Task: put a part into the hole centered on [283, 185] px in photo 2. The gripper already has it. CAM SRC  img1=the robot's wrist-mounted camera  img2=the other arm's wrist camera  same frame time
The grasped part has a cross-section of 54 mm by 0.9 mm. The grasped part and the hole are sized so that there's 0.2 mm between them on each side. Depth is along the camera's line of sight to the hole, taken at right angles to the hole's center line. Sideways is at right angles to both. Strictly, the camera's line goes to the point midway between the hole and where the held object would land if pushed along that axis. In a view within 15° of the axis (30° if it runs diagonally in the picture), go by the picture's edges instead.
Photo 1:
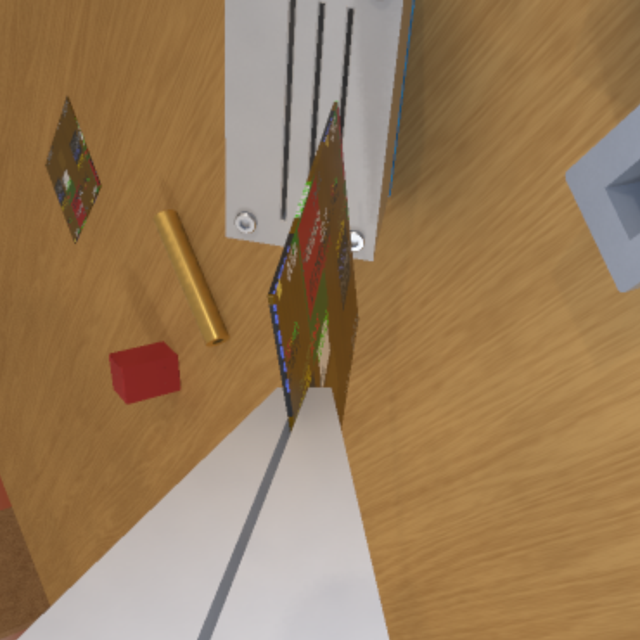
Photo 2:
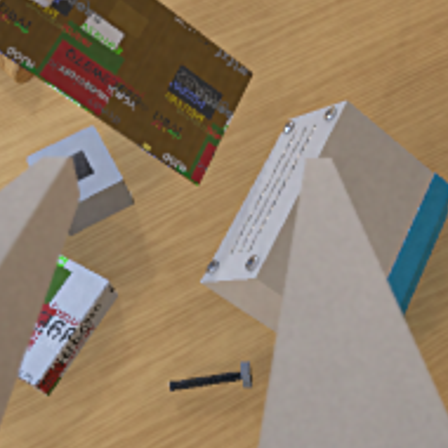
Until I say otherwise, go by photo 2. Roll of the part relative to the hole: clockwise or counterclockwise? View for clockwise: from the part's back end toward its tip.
Counterclockwise

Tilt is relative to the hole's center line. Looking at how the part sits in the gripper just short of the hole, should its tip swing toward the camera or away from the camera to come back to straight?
Its tip should swing 2° away from the camera.

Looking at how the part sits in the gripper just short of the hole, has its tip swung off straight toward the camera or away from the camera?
Its tip has swung 2° toward the camera.

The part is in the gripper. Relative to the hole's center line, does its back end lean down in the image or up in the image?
Down

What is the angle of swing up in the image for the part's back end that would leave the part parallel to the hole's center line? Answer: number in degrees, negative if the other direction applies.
2

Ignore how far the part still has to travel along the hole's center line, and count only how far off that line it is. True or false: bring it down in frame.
True

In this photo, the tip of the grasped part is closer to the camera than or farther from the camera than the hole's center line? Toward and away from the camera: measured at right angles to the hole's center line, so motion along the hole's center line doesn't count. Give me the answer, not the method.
Farther
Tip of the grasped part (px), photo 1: (347, 219)
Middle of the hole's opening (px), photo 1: (287, 118)
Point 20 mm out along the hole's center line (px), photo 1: (270, 146)
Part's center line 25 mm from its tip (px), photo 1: (336, 268)
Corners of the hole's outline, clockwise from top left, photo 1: (289, 2), (295, 3), (285, 217), (280, 216)
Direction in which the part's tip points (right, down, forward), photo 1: [-0.03, -0.60, 0.80]
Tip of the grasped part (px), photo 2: (227, 127)
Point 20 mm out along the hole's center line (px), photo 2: (239, 152)
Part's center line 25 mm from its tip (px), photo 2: (170, 86)
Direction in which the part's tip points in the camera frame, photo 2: [0.73, 0.55, 0.42]
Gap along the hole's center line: 22.0 mm
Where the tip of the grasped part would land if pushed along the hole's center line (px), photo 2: (272, 162)
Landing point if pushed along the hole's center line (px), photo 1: (358, 183)
